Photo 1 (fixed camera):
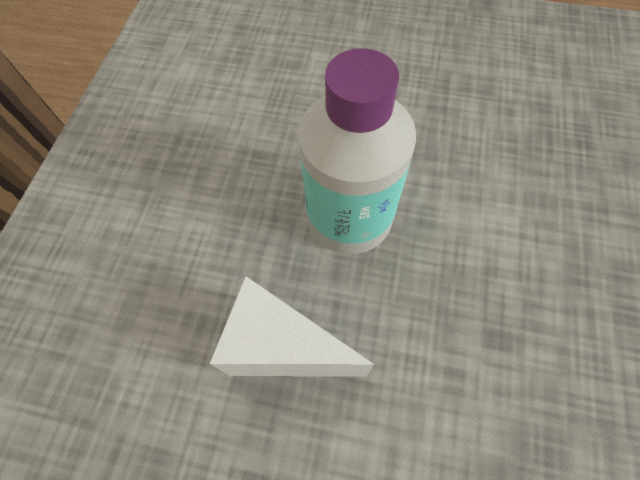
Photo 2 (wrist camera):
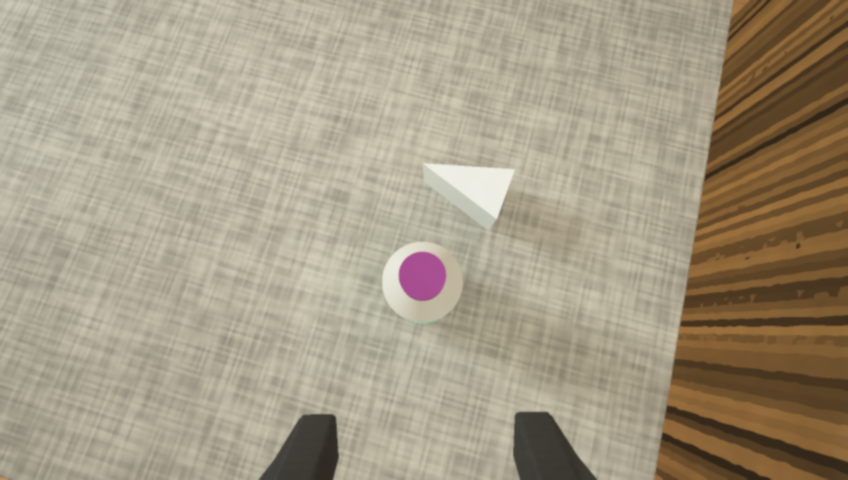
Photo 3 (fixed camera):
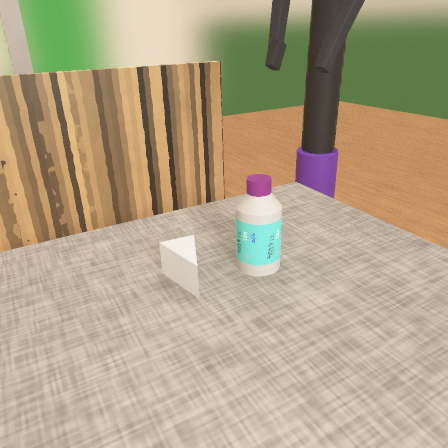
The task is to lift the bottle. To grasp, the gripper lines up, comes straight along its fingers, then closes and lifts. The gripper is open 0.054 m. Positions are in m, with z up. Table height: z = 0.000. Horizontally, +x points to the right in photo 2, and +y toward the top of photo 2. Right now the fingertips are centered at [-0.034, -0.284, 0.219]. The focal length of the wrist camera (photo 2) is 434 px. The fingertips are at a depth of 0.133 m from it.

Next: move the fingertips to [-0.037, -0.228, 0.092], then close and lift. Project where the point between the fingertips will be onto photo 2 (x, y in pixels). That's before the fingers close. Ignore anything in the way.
[419, 289]

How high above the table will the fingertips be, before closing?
0.092 m

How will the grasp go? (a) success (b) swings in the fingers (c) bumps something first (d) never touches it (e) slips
a

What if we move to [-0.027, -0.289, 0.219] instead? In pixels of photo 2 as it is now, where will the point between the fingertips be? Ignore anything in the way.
[448, 454]

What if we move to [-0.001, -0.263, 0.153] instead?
[495, 353]

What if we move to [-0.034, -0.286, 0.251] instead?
[426, 479]
